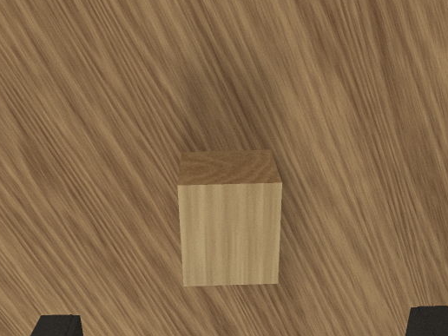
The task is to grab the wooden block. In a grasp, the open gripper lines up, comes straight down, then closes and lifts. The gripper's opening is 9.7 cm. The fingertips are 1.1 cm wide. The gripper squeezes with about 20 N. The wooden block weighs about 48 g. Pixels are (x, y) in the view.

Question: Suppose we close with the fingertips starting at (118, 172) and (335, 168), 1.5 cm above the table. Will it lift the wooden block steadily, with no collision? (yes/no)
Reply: yes
